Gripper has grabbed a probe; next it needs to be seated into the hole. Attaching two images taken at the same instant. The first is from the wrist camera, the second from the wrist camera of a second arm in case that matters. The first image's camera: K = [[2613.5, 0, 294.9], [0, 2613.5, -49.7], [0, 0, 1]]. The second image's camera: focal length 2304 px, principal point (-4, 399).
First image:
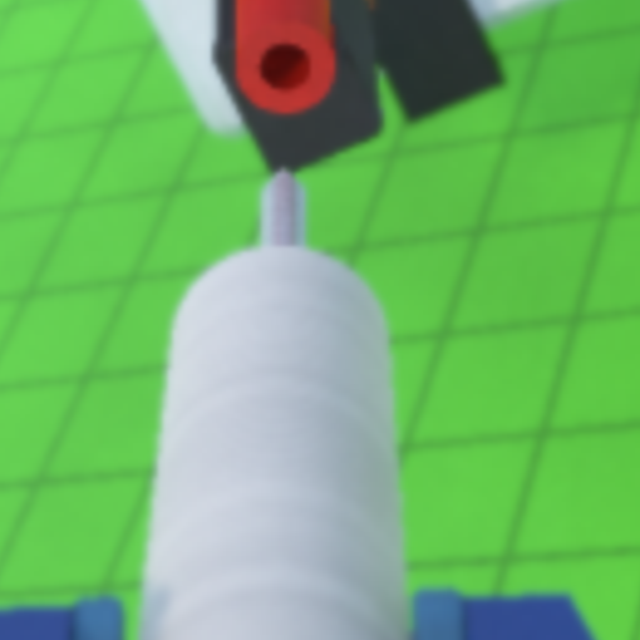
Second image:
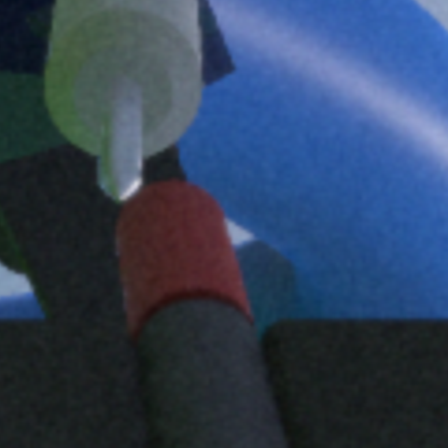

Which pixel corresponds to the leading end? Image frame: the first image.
(284, 173)
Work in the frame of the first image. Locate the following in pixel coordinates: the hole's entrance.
(285, 67)
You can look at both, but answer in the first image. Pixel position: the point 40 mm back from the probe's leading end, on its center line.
(276, 518)
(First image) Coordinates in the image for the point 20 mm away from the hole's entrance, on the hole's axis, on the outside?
(292, 210)
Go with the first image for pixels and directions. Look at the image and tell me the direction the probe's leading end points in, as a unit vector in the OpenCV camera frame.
[0.00, -0.29, 0.96]
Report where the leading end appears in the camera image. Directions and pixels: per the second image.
(118, 198)
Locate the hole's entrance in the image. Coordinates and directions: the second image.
(171, 232)
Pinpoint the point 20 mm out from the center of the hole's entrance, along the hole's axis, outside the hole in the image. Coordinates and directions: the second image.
(149, 121)
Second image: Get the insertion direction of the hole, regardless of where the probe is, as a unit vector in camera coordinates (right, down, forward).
[0.00, 0.41, -0.91]
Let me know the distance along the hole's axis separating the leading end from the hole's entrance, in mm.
9 mm
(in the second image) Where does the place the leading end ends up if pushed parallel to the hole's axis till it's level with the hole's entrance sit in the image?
(127, 255)
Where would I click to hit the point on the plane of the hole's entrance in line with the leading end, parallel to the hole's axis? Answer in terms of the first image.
(281, 108)
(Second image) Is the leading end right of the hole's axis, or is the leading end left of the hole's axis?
left
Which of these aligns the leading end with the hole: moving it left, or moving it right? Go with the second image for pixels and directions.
right
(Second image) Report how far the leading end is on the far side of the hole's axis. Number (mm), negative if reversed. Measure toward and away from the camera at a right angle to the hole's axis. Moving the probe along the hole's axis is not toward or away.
+1
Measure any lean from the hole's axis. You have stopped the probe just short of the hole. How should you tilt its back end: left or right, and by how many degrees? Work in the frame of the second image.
Left, 3°
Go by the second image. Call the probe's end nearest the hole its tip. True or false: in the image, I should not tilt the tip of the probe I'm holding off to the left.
True
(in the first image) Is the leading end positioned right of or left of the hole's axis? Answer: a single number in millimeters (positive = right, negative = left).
0
